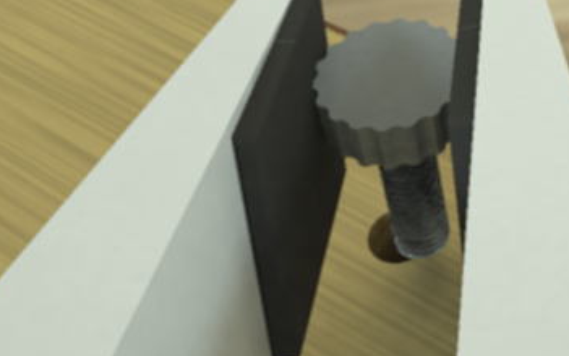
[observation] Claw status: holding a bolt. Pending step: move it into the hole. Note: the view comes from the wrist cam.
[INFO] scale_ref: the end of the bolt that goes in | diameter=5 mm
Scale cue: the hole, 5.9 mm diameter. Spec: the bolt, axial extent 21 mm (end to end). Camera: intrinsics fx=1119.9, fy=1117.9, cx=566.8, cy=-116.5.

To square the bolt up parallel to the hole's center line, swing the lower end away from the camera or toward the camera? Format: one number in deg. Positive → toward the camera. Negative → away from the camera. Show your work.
If it were straight, the bolt would be seen about 36° from end-on
It's seen about 37° from end-on
Its rear end leans 37 - 36 = 1° away from the camera, so its lower end points toward the camera
So: -1

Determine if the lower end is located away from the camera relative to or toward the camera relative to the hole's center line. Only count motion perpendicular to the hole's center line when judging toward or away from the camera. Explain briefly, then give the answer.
Lower end at (422, 236), hole at (399, 235)
Gap along the axis ≈ 2.2 mm
Pushed straight in, it lands at (426, 251)
Its miss has a component of 22.9 px toward the camera
Scale that way ≈ 9.33 px/mm
Offset = 22.9 / 9.33 = 2.5 mm
So: toward

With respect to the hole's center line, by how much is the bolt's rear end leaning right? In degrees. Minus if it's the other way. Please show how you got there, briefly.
Lower end at (422, 236)
20 mm back along its center line: (391, 76)
If it were straight, that would be at (386, 82)
The difference has a component of 6.1 px right
At about 13.19 px/mm, that's 6.1 / 13.19 = 0.5 mm
Its rear end leans asin(0.5 / 20) = 1° that way, so its lower end points left
So: 1

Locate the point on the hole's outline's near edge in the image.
(405, 261)
